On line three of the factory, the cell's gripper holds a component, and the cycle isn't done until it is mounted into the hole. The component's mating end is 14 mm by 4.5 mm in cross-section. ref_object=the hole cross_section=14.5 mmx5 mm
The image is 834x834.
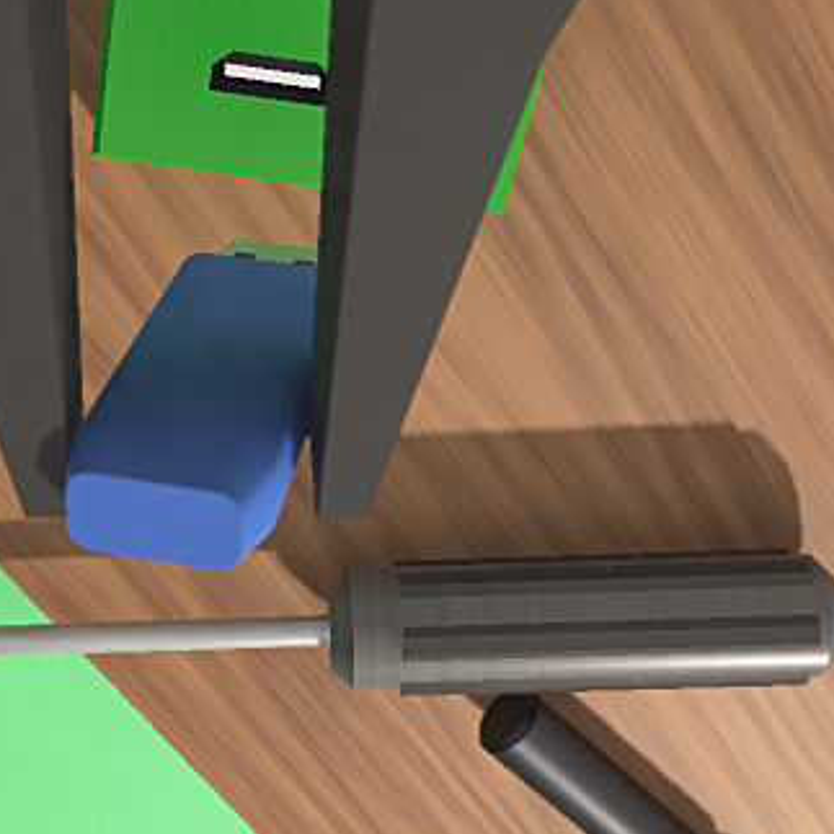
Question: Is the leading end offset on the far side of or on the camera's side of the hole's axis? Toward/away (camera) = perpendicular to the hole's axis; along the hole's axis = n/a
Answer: far side
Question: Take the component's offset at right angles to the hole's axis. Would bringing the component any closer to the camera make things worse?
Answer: No
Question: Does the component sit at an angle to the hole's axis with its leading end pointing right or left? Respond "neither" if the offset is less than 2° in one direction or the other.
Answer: right
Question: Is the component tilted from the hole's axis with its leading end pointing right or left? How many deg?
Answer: right, 13°
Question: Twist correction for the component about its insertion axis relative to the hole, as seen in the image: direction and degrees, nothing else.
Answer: clockwise 7°
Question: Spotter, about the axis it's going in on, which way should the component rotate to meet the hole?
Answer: Clockwise
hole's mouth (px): (272, 78)
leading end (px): (281, 262)
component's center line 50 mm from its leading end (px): (154, 519)
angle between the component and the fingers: 83°
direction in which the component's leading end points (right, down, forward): [0.25, -0.53, 0.81]
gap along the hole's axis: 27.5 mm
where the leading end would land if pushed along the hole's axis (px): (276, 170)
